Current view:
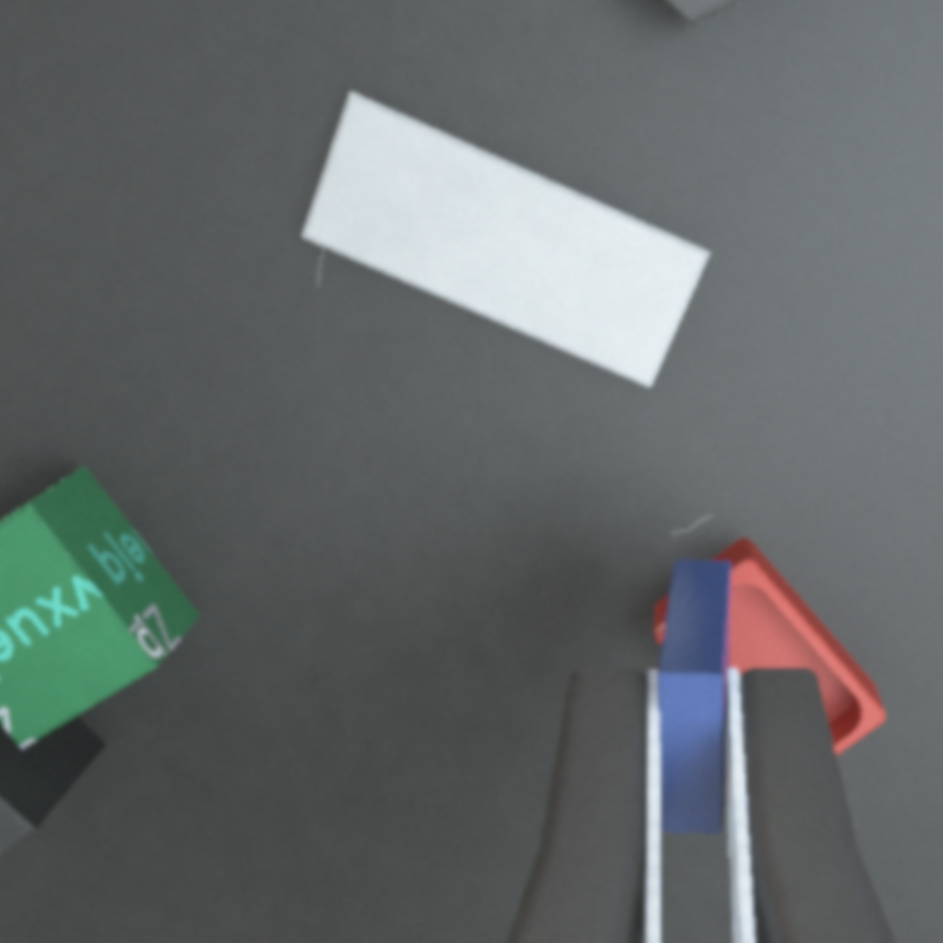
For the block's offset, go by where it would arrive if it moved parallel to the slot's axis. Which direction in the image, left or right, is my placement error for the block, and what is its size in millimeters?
Left, 8.2 mm
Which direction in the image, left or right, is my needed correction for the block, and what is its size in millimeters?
Right, 8.2 mm
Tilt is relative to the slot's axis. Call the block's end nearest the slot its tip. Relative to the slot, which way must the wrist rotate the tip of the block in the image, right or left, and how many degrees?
Left, 5 degrees
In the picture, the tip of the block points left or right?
right
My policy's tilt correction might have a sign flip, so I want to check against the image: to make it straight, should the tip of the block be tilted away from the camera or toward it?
The tip should be tilted away from the camera.
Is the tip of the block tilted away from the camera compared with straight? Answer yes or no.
no
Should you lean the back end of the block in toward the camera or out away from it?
toward
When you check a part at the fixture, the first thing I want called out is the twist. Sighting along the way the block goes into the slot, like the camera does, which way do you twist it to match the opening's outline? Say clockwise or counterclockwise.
counterclockwise
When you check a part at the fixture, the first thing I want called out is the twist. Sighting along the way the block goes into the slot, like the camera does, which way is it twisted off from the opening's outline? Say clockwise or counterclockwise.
clockwise
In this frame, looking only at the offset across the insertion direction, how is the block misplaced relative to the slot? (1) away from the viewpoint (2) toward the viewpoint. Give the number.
2
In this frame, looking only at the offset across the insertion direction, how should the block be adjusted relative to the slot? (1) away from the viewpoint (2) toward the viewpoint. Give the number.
1
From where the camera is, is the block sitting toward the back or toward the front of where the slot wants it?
front
